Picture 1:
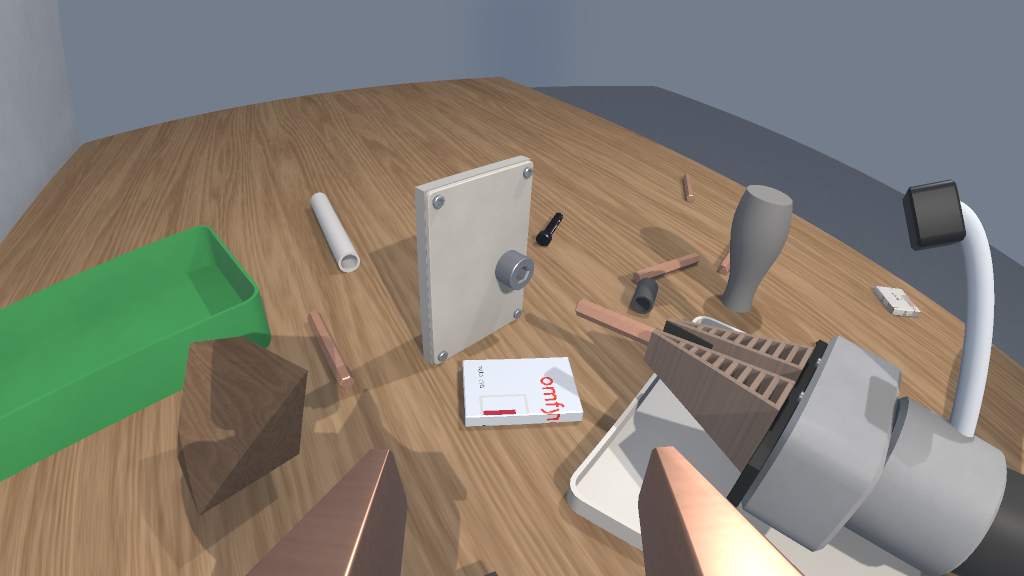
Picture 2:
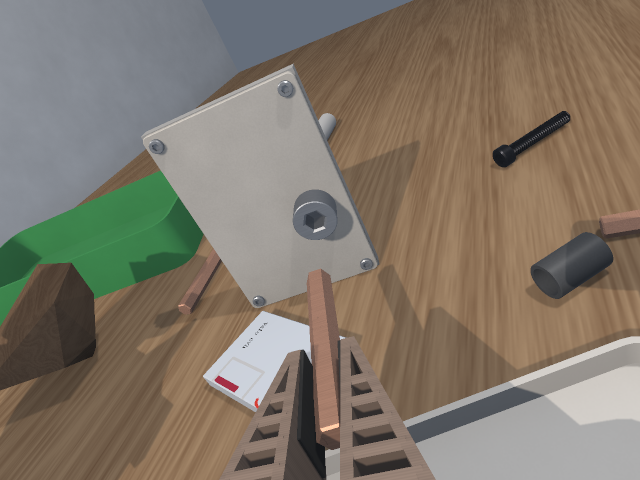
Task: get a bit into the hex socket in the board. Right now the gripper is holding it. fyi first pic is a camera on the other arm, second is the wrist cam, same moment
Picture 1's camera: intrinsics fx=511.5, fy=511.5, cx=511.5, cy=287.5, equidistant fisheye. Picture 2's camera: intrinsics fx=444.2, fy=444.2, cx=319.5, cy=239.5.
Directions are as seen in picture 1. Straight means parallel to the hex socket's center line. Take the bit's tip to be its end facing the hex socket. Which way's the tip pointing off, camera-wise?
Toward the camera.

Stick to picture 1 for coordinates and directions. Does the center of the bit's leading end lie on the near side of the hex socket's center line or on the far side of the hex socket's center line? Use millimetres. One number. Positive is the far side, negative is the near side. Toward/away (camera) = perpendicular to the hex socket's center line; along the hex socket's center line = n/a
1.7

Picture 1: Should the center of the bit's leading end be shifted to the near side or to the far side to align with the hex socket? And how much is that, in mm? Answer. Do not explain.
near side, 1.7 mm

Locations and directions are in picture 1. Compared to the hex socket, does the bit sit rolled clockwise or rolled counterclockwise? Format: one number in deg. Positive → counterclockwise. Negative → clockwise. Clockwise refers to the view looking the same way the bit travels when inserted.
-4

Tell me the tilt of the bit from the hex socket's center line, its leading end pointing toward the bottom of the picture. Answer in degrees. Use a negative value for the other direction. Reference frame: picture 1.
6

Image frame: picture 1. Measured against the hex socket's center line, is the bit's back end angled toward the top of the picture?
yes
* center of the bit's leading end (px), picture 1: [579, 306]
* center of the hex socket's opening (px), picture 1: [522, 274]
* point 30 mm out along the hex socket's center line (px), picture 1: [562, 296]
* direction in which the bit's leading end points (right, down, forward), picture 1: [-0.78, -0.34, 0.53]
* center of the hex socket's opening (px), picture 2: [315, 221]
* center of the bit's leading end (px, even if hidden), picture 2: [318, 278]
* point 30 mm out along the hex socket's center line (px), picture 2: [314, 258]
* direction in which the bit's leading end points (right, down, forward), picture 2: [-0.06, -0.47, 0.88]
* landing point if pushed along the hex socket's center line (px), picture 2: [318, 223]
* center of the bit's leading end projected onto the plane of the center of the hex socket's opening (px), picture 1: [523, 276]

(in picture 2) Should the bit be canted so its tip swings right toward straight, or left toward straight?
Right

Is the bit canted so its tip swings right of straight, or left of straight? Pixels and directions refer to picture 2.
Left

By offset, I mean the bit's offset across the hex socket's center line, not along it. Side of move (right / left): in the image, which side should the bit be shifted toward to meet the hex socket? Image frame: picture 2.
Left

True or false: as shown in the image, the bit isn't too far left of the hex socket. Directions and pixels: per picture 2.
True
